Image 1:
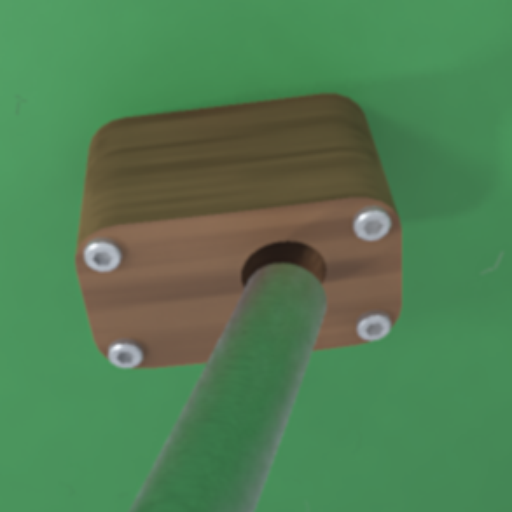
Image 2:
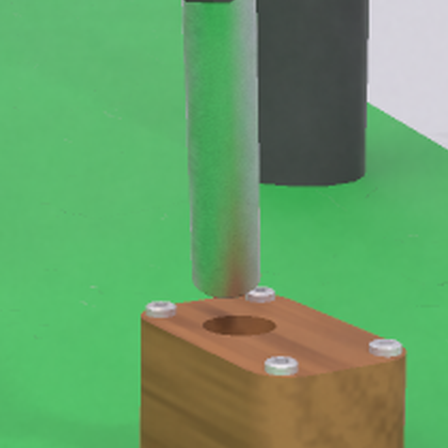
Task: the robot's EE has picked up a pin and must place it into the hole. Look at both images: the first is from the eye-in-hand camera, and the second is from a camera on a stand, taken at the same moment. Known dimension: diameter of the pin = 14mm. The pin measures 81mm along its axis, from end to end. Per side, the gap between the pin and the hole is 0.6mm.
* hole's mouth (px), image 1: [283, 274]
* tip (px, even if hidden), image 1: [287, 296]
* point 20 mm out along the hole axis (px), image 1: [295, 352]
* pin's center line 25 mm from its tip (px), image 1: [251, 380]
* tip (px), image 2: [226, 281]
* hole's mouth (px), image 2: [239, 325]
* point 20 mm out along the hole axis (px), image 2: [240, 230]
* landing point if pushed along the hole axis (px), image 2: [226, 327]
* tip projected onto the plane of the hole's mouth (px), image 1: [281, 260]
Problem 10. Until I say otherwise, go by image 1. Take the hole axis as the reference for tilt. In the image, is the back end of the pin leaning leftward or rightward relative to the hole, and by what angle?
Leftward, 16°
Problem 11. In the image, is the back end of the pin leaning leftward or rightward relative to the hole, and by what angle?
Leftward, 16°
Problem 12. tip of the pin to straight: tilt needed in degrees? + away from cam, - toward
-13°
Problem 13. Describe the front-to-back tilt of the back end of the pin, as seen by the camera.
Leaning toward the camera
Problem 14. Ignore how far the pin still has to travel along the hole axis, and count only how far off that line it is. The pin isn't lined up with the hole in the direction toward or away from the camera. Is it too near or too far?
Too near
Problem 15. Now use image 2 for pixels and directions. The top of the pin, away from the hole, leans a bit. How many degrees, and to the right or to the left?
2° to the left
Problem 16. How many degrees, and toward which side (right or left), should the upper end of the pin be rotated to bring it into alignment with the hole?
2° to the right
